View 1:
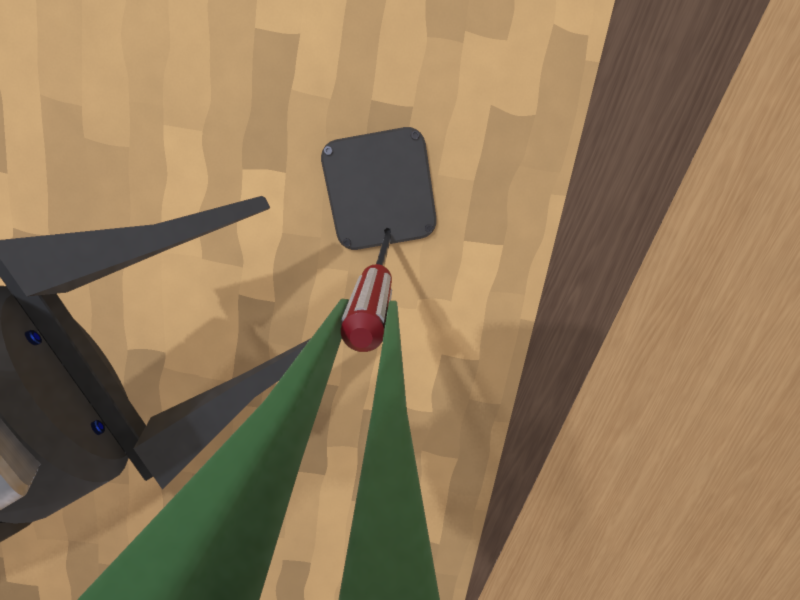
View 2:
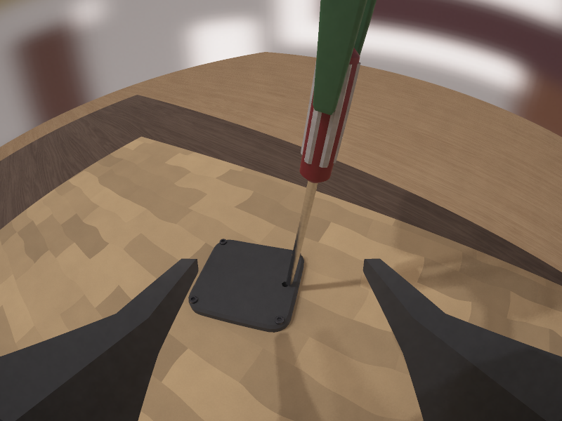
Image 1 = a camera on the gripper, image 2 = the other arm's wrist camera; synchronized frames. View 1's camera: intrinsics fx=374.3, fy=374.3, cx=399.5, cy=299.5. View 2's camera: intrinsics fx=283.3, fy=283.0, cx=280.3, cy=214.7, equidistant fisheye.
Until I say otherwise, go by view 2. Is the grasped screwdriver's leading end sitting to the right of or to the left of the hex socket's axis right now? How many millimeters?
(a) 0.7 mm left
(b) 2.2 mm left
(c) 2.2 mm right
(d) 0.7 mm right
c

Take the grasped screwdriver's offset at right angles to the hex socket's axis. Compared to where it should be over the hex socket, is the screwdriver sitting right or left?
right

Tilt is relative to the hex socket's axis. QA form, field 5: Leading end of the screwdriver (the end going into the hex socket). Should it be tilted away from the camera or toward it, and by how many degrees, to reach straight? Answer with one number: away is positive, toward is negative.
-5°

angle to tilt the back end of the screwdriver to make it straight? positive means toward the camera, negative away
-5°

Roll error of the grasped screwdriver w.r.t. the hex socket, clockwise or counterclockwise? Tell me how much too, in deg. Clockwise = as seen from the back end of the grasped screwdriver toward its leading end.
Can't tell exactly from this view: probably between 37° clockwise and 3° clockwise. A closer look or another angle would help.

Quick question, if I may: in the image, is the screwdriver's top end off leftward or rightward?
It is off 7° rightward.

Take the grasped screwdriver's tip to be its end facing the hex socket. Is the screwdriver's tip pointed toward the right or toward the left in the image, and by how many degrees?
Toward the left, 7°
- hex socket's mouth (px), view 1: (387, 231)
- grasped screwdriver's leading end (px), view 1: (388, 235)
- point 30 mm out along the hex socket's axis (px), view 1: (386, 234)
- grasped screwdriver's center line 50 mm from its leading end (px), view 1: (382, 257)
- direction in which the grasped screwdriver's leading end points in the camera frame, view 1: [0.03, -0.37, 0.93]
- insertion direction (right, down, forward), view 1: [-0.02, -0.23, 0.97]
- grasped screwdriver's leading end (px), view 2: (289, 283)
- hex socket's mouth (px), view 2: (285, 284)
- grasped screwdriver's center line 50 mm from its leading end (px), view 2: (302, 227)
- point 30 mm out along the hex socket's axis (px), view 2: (285, 250)
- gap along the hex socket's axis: 2.0 mm
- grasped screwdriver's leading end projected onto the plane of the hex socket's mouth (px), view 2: (289, 285)
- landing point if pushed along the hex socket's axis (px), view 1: (388, 235)

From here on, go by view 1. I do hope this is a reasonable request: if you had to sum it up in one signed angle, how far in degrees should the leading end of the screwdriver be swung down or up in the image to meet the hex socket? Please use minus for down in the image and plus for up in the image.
-8°

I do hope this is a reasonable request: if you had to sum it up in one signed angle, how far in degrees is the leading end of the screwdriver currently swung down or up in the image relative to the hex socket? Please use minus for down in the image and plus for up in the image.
+8°

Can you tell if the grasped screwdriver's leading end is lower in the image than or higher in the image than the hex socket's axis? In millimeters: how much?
lower, 2.3 mm
